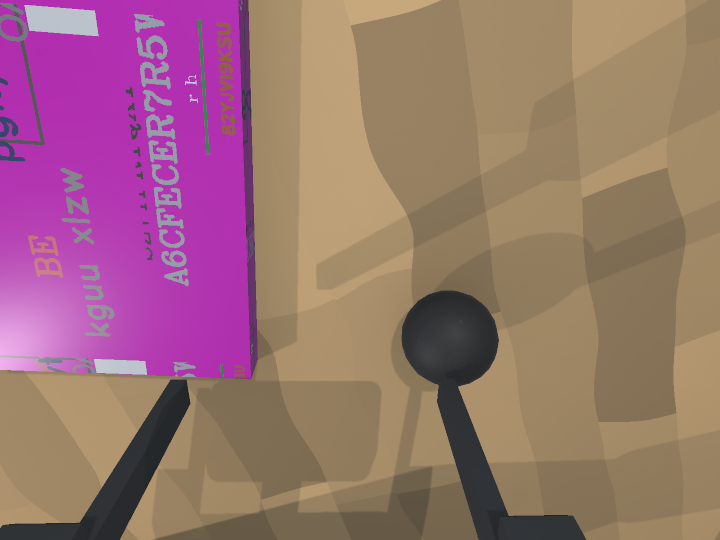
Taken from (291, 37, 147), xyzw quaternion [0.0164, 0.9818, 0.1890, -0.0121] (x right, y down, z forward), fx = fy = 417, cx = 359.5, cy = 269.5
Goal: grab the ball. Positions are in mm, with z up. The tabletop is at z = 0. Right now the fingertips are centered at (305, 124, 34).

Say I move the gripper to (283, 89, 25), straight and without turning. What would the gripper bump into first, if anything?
The ball
